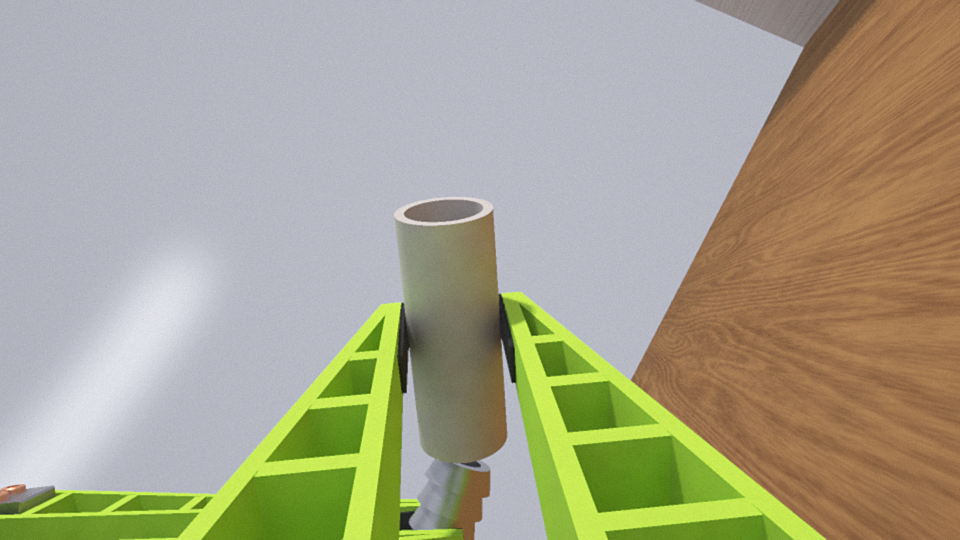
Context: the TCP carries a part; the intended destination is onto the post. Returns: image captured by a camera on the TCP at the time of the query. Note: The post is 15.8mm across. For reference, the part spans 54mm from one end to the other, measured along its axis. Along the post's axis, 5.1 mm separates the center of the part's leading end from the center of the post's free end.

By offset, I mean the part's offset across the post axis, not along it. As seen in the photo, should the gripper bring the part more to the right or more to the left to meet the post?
It should bring it more to the right.

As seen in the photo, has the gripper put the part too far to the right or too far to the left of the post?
It has put it too far to the left.

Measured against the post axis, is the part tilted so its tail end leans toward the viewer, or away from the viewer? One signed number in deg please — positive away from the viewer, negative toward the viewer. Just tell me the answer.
-24

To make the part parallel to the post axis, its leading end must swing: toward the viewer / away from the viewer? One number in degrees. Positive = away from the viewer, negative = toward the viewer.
-24

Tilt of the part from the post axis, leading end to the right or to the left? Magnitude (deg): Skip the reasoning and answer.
right, 19°

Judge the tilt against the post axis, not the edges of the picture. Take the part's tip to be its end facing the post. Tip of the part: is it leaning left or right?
Right.
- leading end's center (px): (463, 437)
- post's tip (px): (464, 460)
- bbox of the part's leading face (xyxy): [420, 414, 507, 463]
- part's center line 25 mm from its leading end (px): (455, 339)
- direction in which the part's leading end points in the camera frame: [0.07, 0.93, 0.36]
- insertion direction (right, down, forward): [-0.31, 0.95, 0.00]
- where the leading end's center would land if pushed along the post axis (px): (456, 458)
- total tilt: 30°
